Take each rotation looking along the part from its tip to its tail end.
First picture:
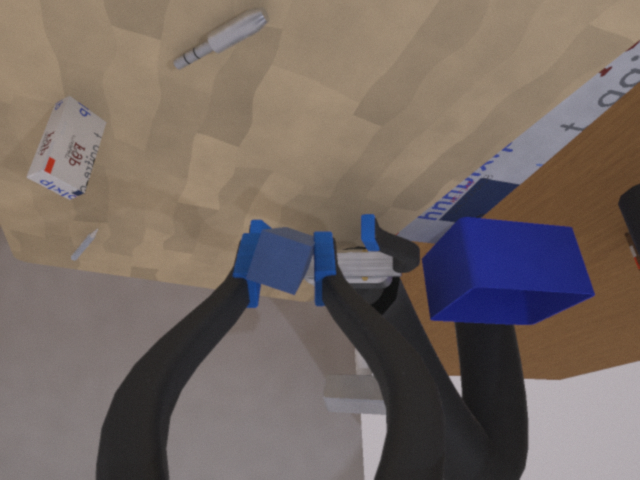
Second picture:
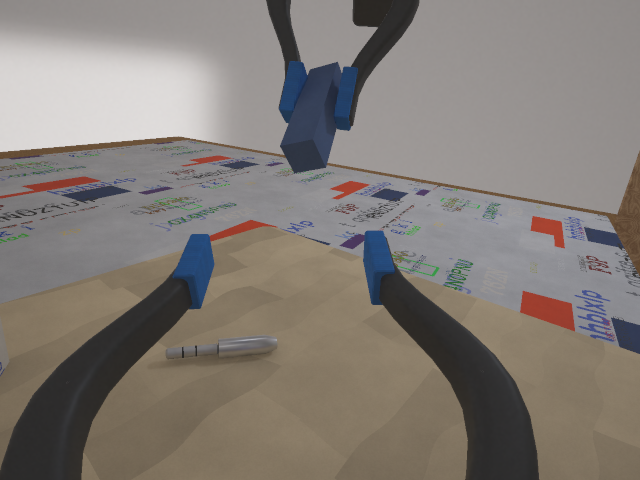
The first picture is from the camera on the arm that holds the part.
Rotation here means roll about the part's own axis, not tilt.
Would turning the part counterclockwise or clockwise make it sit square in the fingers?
Clockwise
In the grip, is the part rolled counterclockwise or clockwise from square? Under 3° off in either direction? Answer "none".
Counterclockwise
